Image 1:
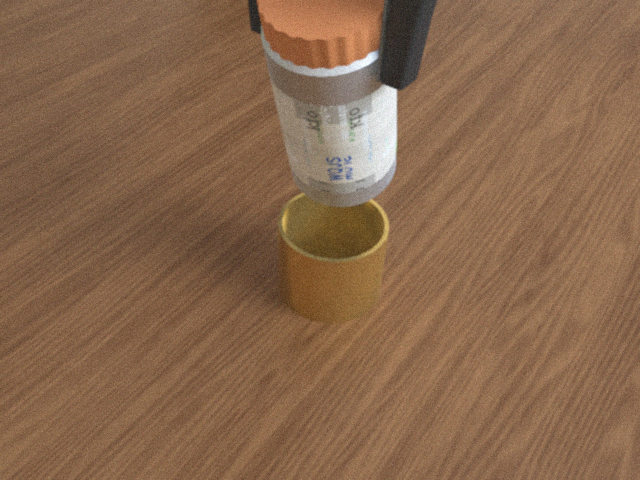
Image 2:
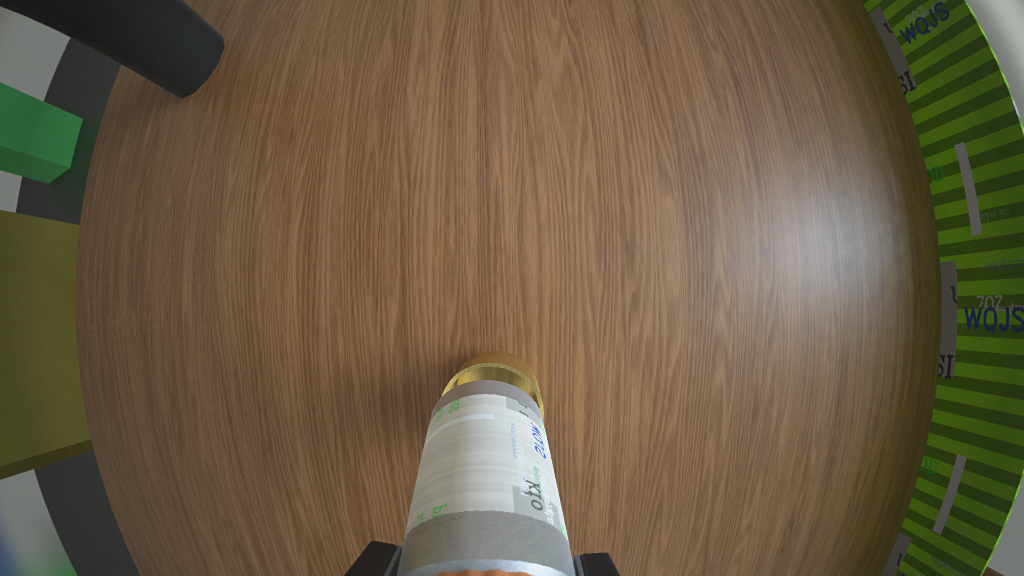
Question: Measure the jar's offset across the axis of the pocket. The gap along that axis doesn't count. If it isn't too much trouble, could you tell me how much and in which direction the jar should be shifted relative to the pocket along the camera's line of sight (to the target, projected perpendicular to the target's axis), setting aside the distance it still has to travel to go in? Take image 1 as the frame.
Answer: 3.9 mm toward the camera

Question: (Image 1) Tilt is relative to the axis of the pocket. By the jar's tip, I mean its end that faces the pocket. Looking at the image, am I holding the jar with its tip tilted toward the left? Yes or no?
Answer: No

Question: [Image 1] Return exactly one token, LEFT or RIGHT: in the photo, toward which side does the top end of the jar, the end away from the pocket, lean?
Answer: LEFT

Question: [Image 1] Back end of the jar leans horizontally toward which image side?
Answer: Left

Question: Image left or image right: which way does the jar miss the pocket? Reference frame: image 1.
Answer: Image right

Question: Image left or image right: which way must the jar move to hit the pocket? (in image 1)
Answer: Image left

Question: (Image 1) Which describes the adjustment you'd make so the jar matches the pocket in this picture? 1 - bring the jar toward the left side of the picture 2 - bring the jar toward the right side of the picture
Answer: 1

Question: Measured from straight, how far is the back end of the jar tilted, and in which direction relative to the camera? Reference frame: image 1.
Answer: 17.1°, toward the camera
